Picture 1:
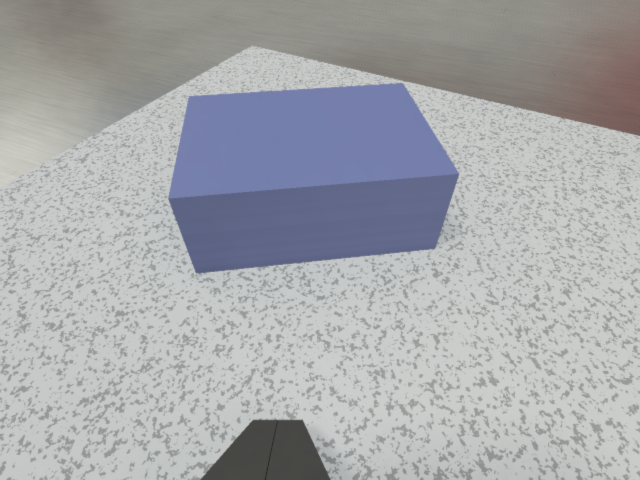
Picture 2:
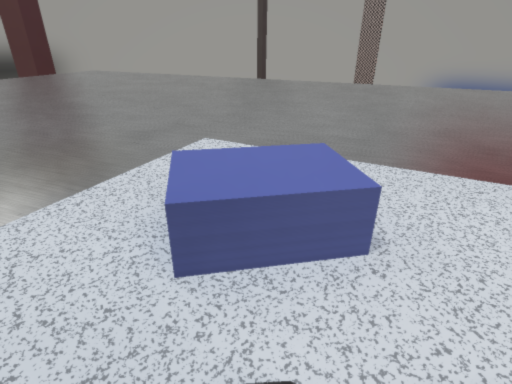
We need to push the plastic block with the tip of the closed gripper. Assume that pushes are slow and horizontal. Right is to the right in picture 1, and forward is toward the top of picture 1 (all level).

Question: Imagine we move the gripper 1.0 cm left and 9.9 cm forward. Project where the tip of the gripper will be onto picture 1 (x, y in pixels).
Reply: (271, 179)

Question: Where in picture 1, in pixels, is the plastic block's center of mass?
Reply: (308, 170)

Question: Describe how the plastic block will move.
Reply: It slides, and turns clockwise by about 30° (seen from above).

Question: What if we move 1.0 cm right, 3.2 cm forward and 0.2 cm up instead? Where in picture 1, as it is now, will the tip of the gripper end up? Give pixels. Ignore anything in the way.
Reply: (318, 311)
